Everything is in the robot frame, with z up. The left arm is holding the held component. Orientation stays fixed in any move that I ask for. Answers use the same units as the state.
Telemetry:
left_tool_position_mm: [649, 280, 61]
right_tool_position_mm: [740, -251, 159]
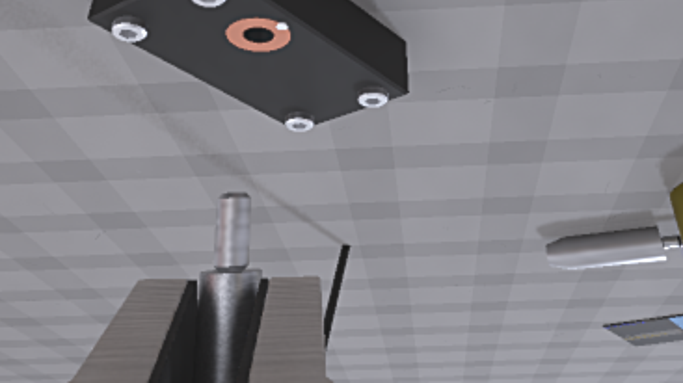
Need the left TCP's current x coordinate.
649 mm
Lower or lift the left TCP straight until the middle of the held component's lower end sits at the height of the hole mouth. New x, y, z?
[649, 280, 33]
